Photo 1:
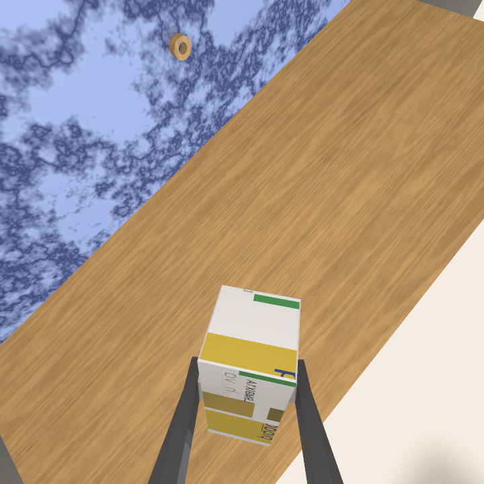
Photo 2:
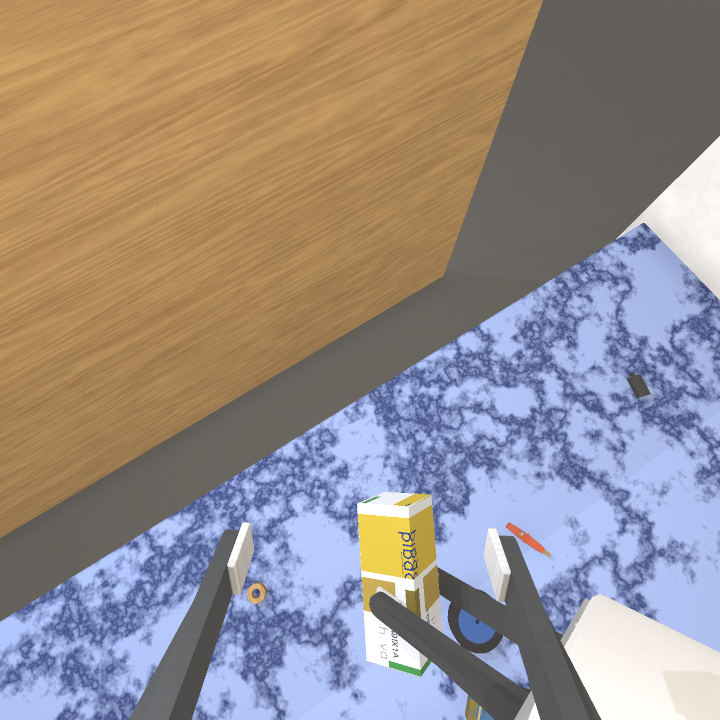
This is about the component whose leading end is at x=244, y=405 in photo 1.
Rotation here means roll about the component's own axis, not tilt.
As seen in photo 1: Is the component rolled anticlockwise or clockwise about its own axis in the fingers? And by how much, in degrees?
10° clockwise
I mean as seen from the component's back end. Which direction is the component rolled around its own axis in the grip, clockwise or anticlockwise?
Clockwise
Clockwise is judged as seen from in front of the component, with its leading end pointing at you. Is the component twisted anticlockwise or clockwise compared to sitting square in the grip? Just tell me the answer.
Anticlockwise
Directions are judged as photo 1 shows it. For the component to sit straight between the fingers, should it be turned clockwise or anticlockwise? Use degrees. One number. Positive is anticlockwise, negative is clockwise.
10
